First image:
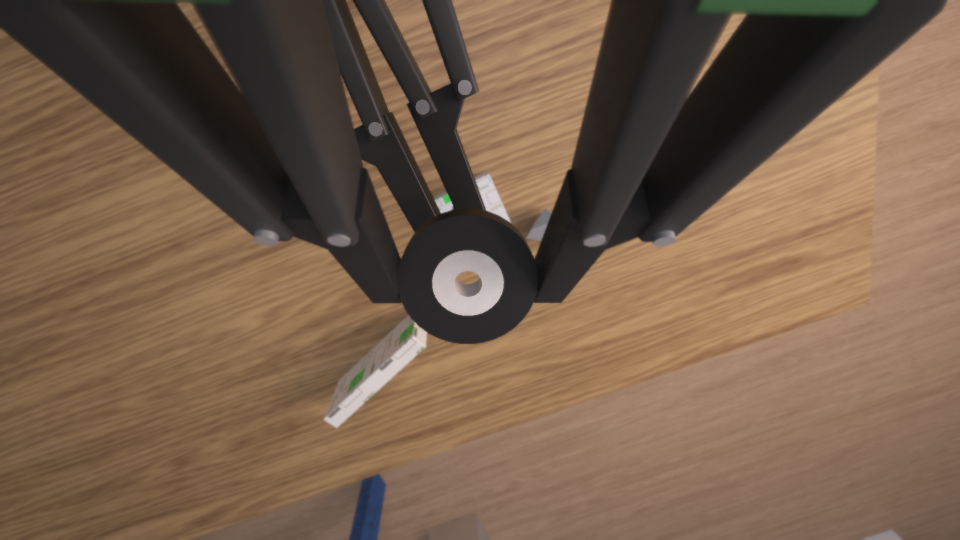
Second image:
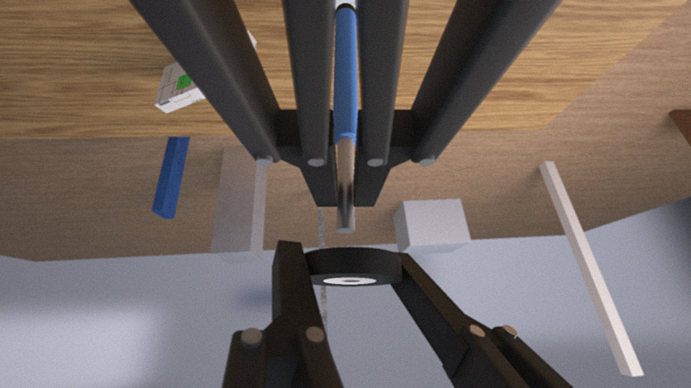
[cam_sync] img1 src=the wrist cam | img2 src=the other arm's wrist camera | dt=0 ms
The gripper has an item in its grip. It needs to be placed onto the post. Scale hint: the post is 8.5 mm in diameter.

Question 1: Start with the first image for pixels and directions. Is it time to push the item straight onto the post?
No. Shift the item 1.8 mm left. Then slide it straight on.
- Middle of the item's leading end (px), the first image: (468, 272)
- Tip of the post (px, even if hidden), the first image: (463, 260)
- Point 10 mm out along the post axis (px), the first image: (462, 270)
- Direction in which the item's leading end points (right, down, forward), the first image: [-0.03, -0.38, 0.93]
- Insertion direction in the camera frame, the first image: [-0.03, -0.38, 0.93]
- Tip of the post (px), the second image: (345, 230)
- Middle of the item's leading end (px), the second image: (349, 257)
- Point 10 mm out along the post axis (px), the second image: (345, 252)
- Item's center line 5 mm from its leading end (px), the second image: (349, 269)
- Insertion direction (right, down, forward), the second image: [0.00, -0.91, 0.41]
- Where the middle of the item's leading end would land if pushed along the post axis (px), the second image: (349, 231)
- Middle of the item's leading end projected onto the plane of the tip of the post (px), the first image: (468, 259)
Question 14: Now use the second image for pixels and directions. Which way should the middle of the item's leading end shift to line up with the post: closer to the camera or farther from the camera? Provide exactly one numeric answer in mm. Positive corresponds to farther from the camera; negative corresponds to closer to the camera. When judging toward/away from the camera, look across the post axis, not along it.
-0.4
